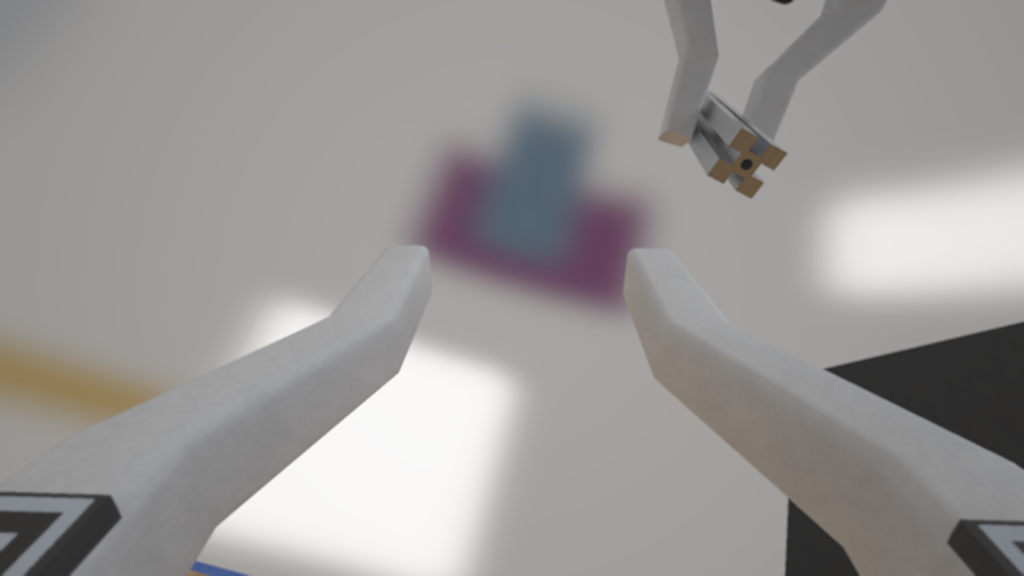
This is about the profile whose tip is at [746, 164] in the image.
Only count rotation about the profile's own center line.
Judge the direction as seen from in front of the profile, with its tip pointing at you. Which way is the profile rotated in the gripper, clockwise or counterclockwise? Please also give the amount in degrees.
Clockwise, 11°
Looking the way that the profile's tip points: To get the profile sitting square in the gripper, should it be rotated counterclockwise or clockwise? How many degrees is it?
Clockwise, 11°
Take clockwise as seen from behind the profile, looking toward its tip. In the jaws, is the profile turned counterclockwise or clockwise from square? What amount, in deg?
Counterclockwise, 11°
